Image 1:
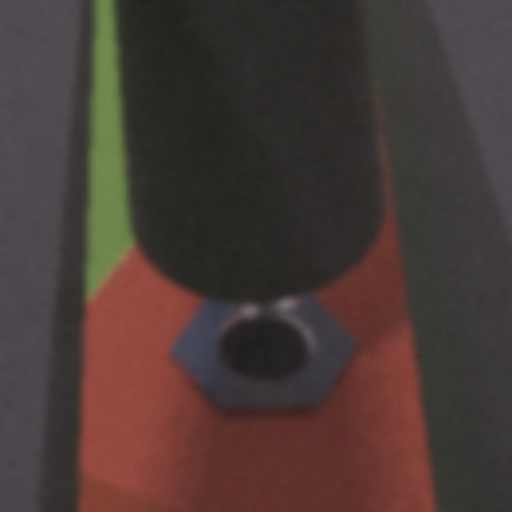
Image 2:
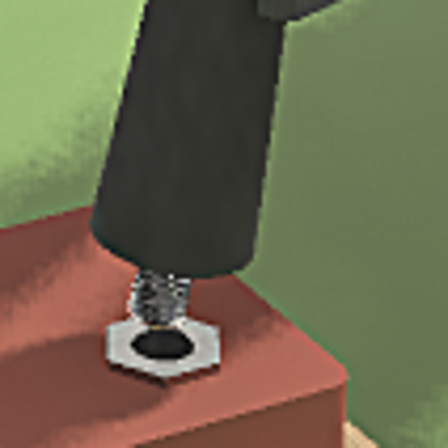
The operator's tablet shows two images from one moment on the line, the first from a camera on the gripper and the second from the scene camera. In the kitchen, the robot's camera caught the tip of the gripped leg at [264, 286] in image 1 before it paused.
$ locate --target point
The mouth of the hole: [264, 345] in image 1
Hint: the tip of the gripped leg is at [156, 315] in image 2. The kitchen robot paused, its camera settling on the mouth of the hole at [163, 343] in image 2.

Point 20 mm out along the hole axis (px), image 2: [166, 217]
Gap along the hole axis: 5.7 mm
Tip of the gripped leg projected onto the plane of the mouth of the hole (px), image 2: [155, 351]
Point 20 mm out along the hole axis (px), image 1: [275, 192]
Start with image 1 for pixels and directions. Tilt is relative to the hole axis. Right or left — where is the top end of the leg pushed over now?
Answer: It is pushed over to the left.
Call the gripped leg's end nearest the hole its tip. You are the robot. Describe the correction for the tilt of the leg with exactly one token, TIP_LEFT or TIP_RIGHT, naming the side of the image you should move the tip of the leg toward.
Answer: TIP_LEFT
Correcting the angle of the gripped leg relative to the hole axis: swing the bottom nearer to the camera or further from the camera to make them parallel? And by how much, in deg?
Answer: Nearer, 7°
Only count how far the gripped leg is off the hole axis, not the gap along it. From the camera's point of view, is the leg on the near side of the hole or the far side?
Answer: The far side.
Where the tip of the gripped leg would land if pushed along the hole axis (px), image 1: [261, 327]
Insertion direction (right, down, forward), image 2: [0.01, 0.92, 0.39]
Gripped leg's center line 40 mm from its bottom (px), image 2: [207, 54]
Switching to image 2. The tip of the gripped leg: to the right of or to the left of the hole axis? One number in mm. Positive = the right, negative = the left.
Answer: -1.0
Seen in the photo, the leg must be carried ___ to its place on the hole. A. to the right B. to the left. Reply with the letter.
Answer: A
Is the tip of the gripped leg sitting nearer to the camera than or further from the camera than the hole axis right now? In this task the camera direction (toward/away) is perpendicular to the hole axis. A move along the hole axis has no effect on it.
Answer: Nearer
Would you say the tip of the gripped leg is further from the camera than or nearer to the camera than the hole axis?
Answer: Nearer
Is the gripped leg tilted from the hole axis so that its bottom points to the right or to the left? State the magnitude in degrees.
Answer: Left, 8°
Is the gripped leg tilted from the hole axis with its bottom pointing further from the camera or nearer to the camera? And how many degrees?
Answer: Nearer, 3°
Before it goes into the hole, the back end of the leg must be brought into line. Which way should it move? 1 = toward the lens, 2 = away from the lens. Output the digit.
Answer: 1
